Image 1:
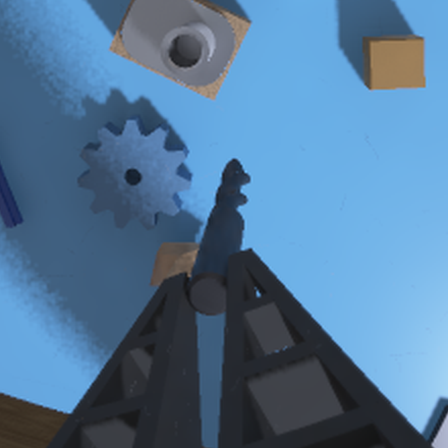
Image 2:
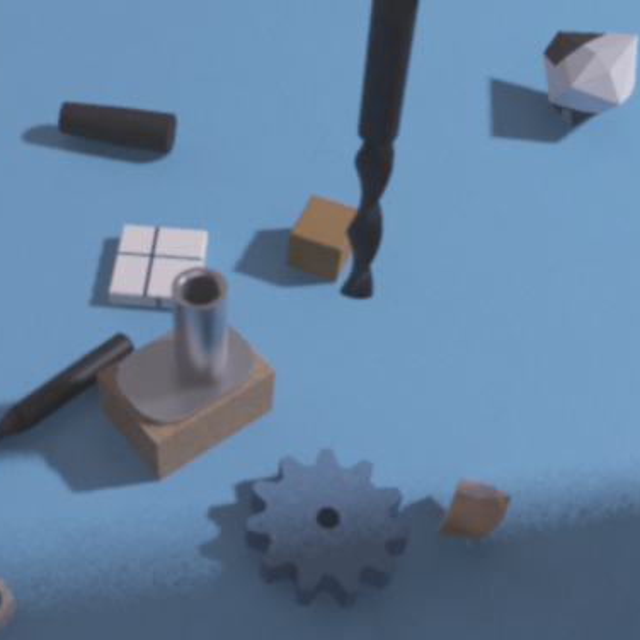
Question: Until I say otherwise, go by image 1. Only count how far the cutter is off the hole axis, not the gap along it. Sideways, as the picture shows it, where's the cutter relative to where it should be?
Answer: Too far right
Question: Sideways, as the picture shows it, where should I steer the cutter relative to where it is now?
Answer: Further left
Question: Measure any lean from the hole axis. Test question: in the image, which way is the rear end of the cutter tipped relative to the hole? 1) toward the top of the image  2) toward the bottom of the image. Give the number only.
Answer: 1
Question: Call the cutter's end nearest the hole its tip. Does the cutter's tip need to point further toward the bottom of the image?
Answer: No
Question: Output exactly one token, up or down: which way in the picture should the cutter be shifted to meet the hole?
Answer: up
